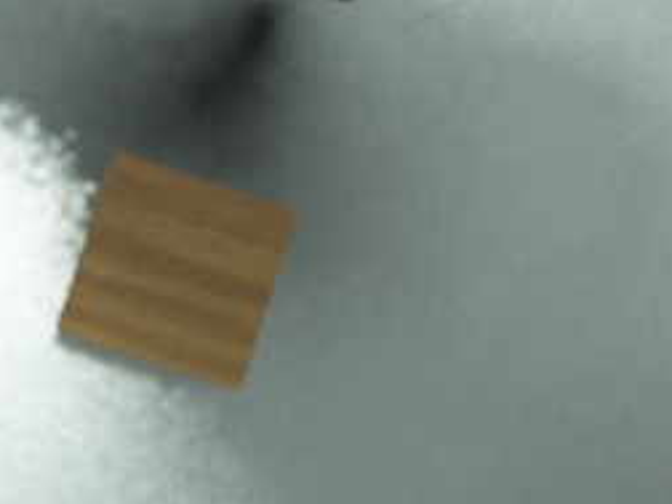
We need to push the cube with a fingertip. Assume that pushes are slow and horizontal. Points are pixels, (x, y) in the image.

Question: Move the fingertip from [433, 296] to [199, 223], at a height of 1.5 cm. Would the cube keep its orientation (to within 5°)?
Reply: No
